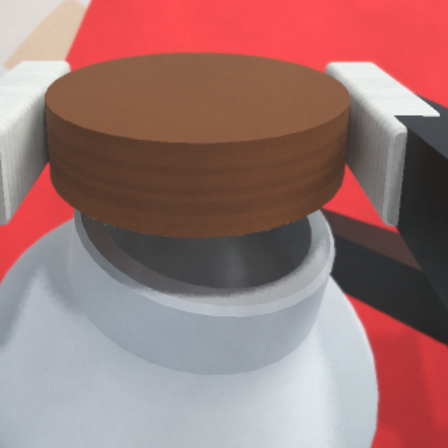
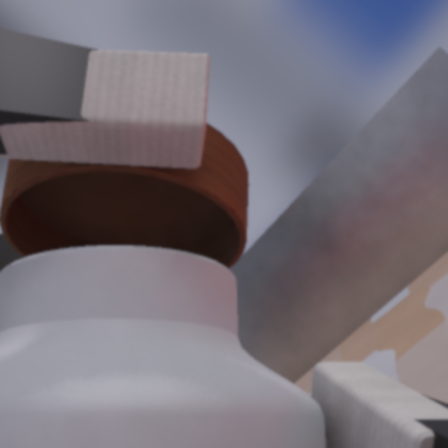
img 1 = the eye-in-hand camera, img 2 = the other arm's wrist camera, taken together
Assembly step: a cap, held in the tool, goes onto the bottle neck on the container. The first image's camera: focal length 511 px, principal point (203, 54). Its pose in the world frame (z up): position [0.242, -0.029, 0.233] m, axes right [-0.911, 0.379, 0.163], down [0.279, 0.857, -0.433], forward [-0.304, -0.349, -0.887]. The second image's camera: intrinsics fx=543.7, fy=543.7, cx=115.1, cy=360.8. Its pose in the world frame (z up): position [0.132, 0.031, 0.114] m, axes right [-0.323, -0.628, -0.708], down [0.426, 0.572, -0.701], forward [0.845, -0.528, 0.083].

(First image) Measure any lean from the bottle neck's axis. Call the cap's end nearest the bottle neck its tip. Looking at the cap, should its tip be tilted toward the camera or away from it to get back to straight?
away
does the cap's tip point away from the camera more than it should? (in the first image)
no
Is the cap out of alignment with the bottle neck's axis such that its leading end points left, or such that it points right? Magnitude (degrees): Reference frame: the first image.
right, 9°
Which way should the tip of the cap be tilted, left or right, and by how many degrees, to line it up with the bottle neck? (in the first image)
Left, 9 degrees
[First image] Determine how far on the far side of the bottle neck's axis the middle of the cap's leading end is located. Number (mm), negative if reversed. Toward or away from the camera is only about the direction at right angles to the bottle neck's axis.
1
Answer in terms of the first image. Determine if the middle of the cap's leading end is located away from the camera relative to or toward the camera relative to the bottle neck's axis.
away
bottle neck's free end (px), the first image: (206, 208)
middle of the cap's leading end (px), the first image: (197, 156)
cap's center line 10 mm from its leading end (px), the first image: (197, 105)
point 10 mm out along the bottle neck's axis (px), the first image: (215, 162)
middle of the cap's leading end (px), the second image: (121, 242)
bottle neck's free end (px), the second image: (115, 283)
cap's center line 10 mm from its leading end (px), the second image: (125, 202)
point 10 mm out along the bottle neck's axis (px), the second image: (115, 237)
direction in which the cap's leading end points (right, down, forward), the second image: [-0.10, 0.96, -0.27]
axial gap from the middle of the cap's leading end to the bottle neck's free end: 10 mm
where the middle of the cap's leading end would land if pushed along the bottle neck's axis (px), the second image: (121, 287)
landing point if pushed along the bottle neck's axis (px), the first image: (189, 202)
